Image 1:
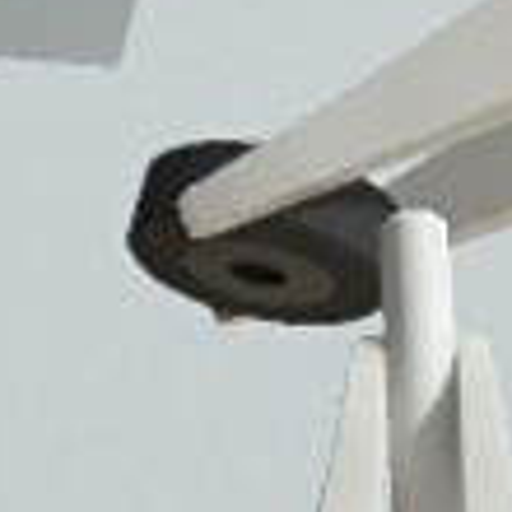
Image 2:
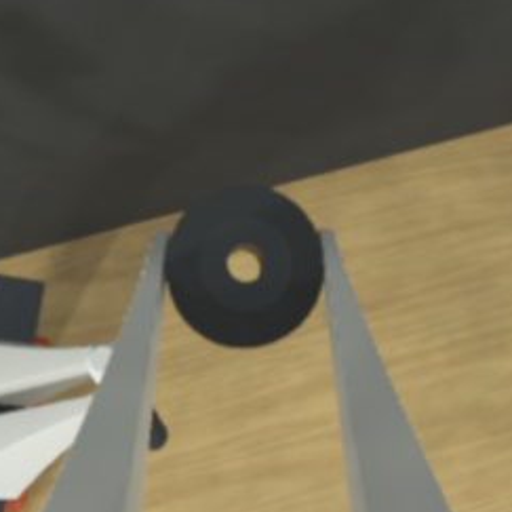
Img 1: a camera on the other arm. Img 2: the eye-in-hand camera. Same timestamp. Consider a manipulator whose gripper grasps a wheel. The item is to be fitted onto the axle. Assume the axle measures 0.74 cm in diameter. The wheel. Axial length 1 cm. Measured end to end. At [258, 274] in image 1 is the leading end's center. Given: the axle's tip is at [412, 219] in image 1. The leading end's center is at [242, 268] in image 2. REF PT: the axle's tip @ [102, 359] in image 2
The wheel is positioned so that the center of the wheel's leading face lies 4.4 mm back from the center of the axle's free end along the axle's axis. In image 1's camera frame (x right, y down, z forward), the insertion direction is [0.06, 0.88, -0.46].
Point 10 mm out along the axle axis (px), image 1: [407, 135]
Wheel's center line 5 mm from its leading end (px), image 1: [266, 238]
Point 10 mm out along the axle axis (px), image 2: [94, 347]
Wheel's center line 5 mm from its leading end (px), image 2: [244, 265]
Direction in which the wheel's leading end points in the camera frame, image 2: [-0.10, 0.37, 0.92]
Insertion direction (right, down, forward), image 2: [-0.01, 0.57, 0.82]
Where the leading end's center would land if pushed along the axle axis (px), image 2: [242, 275]
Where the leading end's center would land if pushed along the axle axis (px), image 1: [258, 307]
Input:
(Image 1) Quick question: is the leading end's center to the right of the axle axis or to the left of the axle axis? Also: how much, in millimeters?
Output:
18.4 mm left
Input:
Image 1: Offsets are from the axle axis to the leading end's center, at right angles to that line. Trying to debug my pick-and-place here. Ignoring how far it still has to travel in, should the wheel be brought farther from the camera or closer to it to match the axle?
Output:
Closer
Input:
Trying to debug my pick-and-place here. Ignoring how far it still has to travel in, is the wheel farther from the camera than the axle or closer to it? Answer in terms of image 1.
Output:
Farther
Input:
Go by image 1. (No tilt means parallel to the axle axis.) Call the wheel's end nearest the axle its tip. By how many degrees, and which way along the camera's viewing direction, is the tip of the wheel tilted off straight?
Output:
5° toward the camera
